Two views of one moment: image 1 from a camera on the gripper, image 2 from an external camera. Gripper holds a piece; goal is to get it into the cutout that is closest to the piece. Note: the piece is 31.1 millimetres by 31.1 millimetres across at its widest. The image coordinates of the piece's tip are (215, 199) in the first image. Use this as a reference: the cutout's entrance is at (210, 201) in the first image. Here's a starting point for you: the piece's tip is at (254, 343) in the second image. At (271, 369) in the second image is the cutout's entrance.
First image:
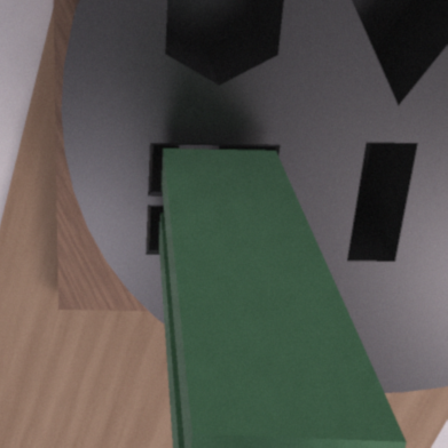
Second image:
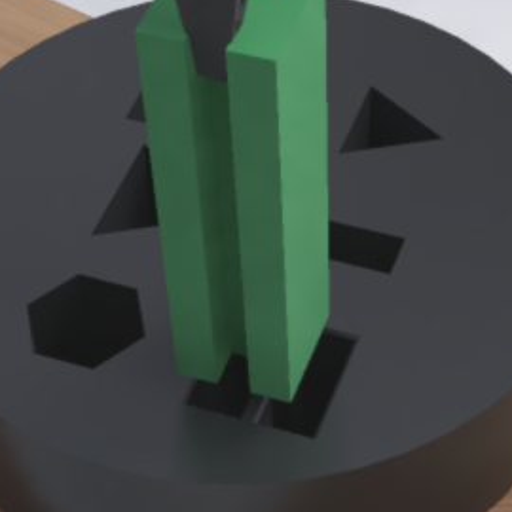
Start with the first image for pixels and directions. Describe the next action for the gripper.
Shift the piece 1.5 mm to the left and 4.5 mm away from the viewer. Then guide it straight in.
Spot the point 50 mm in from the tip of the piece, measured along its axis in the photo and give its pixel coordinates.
(237, 295)
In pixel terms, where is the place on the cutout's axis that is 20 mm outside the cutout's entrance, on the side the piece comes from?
(218, 234)
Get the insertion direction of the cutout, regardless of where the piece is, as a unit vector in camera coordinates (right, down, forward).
[0.04, -0.42, 0.91]
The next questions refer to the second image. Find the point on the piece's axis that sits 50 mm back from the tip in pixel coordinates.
(245, 209)
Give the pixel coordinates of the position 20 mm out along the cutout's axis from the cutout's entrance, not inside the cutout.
(270, 319)
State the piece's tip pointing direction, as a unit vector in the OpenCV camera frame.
[0.06, 0.60, 0.80]
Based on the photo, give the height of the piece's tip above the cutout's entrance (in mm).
8.4 mm
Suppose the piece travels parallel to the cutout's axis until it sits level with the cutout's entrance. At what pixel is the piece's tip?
(254, 364)
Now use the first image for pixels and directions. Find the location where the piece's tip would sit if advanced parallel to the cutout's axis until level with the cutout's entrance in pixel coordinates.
(212, 187)
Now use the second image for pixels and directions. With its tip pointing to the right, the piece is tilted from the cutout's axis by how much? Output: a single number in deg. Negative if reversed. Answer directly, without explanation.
1
